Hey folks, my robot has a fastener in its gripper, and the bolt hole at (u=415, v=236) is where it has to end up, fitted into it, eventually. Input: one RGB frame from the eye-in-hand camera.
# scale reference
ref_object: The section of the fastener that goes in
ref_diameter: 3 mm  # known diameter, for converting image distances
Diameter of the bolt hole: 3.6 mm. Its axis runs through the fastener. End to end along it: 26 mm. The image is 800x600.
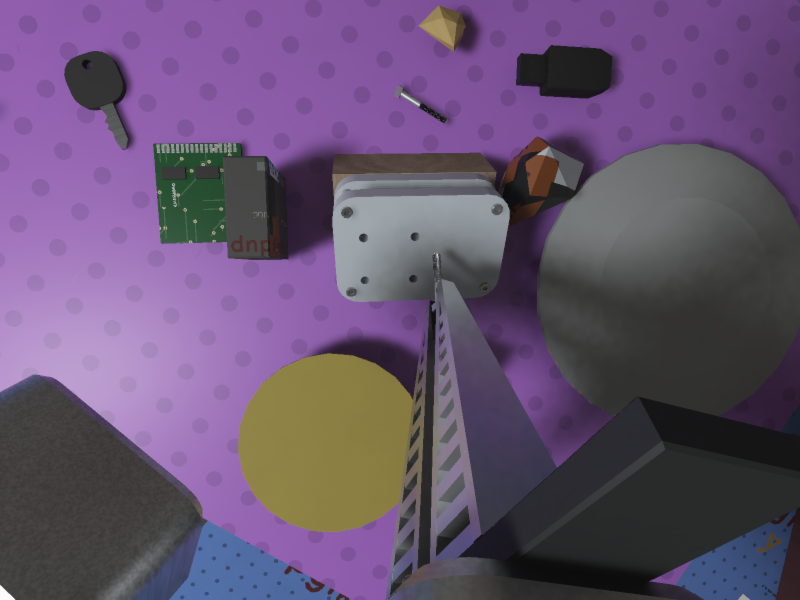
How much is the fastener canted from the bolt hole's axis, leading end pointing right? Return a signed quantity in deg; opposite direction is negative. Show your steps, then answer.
Leading end at (436, 255)
10 mm back along its center line: (437, 275)
If it were straight, that would be at (440, 269)
The difference has a component of 4.9 px left
At about 2.83 px/mm, that's 4.9 / 2.83 = 1.7 mm
Its tail end leans asin(1.7 / 10) = 10° that way, so its leading end points right
Answer: +10
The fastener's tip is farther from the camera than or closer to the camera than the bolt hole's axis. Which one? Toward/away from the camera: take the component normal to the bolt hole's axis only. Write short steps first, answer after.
Leading end at (436, 255), bolt hole at (415, 236)
Gap along the axis ≈ 6.7 mm
Pushed straight in, it lands at (433, 247)
Its miss has a component of 15.4 px farther from the camera
Scale that way ≈ 2.32 px/mm
Offset = 15.4 / 2.32 = 6.6 mm
Answer: Farther
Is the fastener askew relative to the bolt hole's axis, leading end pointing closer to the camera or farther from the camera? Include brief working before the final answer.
If it were straight, the fastener would be seen about 31° from end-on
It's seen about 46° from end-on
Its tail end leans 46 - 31 = 15° farther from the camera, so its leading end points closer to the camera
Answer: Closer
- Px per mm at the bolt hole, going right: 2.7
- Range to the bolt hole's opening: 16.5 cm
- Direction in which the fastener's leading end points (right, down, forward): [0.01, -0.79, 0.61]
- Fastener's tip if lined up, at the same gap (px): (417, 244)
